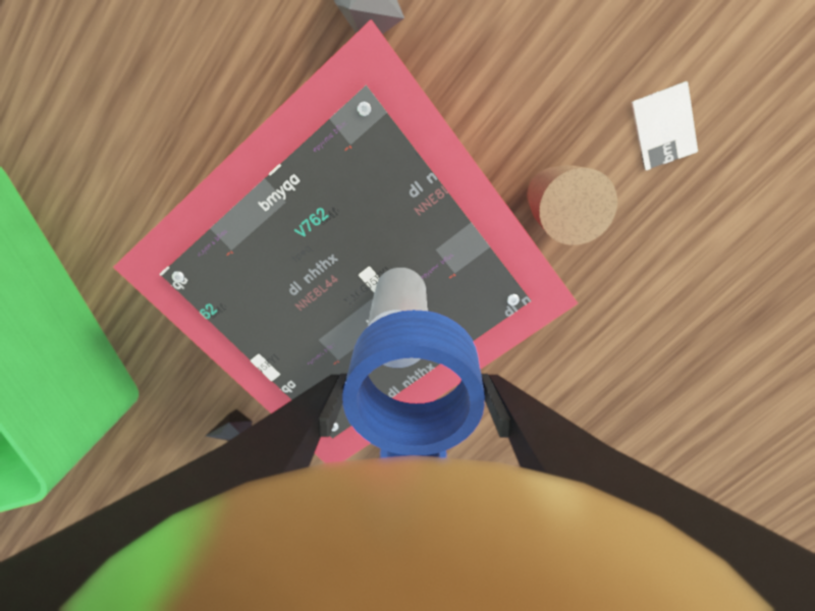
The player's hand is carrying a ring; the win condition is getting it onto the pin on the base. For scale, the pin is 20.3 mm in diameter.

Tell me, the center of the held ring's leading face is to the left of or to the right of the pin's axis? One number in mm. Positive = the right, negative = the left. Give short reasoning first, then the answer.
Leading end at (415, 364), pin at (397, 339)
Gap along the axis ≈ 9.2 mm
Pushed straight on, it lands at (415, 349)
Its miss has a component of 18.2 px to the right
Scale that way ≈ 3.15 px/mm
Offset = 18.2 / 3.15 = 5.8 mm
=> 5.8
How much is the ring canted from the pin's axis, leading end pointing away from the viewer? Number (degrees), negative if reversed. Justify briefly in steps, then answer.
If it were straight, the ring would be seen about 29° from end-on
It's seen about 36° from end-on
Its back end leans 36 - 29 = 7° away from the viewer, so its leading end points toward the viewer
=> -7
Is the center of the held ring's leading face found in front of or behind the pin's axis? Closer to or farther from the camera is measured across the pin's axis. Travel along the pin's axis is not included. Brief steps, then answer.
Leading end at (415, 364), pin at (397, 339)
Gap along the axis ≈ 9.2 mm
Pushed straight on, it lands at (415, 349)
Its miss has a component of 9.8 px away from the viewer
Scale that way ≈ 2.82 px/mm
Offset = 9.8 / 2.82 = 3.5 mm
=> behind
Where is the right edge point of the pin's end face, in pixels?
(429, 340)
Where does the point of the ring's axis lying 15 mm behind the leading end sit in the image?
(413, 396)
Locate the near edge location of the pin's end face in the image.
(397, 310)
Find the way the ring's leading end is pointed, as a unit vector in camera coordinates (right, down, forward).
[0.04, -0.49, 0.87]
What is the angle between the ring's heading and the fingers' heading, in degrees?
20 degrees
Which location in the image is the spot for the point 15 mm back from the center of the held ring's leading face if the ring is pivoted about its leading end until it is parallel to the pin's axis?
(415, 391)
